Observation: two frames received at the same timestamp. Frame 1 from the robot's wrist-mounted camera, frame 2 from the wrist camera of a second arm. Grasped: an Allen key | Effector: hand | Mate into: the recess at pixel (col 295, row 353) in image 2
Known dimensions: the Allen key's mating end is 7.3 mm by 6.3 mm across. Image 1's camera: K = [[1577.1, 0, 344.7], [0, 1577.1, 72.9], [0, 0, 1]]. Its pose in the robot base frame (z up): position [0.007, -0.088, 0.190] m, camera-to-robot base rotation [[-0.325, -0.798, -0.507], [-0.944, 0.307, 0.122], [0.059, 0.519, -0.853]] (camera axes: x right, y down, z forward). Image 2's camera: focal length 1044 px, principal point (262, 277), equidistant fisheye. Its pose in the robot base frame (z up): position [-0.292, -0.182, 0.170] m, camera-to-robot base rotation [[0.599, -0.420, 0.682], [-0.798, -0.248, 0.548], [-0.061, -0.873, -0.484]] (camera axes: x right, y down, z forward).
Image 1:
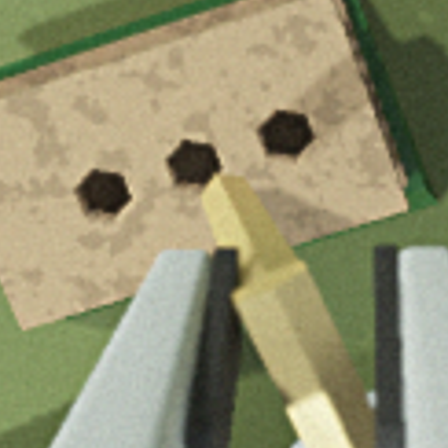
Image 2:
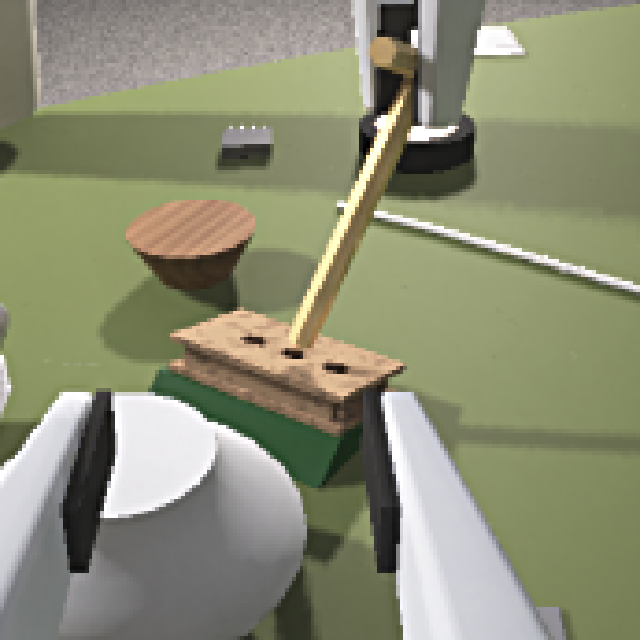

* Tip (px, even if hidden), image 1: (228, 198)
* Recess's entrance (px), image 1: (195, 166)
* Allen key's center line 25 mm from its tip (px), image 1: (241, 225)
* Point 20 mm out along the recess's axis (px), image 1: (176, 225)
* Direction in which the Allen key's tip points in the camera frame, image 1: [-0.14, -0.05, 0.99]
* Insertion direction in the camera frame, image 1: [0.02, -0.31, 0.95]
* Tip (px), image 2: (299, 344)
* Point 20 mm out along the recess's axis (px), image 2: (302, 283)
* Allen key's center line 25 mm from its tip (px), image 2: (337, 259)
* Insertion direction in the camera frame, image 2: [-0.09, 0.95, 0.30]
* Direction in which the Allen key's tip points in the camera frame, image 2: [-0.38, 0.88, 0.27]
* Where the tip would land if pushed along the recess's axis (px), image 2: (297, 361)
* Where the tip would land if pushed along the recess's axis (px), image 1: (231, 184)

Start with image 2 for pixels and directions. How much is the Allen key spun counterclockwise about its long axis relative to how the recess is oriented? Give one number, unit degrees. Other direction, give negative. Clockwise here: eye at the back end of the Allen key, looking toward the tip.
5

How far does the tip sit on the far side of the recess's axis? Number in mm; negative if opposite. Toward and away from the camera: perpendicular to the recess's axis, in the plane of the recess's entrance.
-5.4

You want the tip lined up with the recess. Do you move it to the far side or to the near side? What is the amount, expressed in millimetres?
5.4 mm to the far side

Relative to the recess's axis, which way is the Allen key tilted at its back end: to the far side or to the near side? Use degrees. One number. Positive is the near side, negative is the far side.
-2

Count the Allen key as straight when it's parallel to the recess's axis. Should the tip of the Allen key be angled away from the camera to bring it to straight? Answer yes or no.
yes

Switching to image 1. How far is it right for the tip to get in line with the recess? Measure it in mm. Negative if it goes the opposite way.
-5.3

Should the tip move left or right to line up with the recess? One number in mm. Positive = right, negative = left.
-5.3
